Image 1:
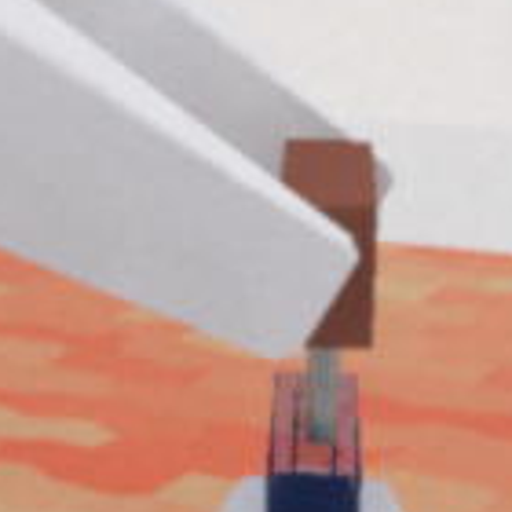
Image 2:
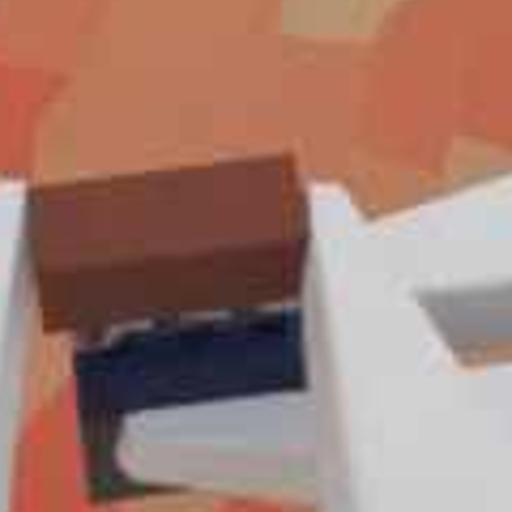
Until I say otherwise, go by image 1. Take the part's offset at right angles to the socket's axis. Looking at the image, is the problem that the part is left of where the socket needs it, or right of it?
It's right of it.
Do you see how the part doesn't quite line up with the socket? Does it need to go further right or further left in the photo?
It needs to go further left.
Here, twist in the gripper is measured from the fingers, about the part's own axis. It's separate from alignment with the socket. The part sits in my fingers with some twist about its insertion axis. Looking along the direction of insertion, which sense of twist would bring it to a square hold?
Clockwise
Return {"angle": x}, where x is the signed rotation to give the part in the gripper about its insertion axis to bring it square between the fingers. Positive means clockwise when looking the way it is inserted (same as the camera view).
{"angle": 9}
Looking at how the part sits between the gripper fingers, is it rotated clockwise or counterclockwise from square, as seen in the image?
Counterclockwise
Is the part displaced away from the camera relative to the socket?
Yes
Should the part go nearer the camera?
Yes
